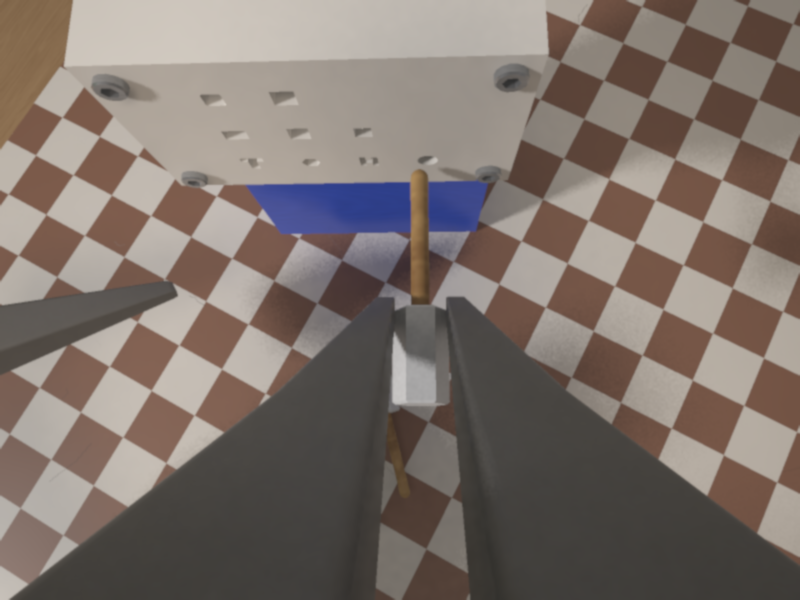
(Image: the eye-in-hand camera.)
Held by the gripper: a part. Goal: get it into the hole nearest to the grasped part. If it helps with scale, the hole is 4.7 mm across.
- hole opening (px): [427, 160]
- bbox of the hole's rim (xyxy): [417, 155, 437, 164]
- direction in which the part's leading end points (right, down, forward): [0.00, -0.97, 0.24]
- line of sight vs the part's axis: 64 degrees
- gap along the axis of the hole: 2.2 mm
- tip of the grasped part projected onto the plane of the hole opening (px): [419, 161]
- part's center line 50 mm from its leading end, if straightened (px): [420, 383]
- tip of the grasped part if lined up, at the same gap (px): [427, 169]
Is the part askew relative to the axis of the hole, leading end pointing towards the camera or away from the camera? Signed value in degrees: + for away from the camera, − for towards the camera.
1
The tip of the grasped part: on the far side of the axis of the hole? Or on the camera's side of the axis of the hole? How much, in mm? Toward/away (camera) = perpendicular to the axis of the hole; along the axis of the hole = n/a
far side, 0.4 mm
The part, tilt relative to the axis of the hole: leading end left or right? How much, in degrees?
0 degrees
